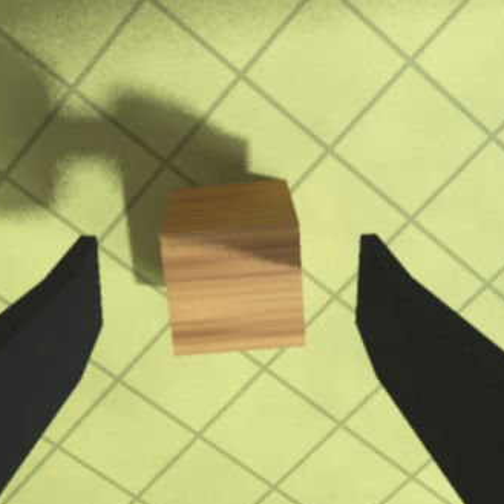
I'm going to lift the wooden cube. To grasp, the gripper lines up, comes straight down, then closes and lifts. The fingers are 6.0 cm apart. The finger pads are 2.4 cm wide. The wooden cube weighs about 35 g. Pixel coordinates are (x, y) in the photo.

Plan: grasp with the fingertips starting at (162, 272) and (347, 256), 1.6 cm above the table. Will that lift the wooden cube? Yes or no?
Yes
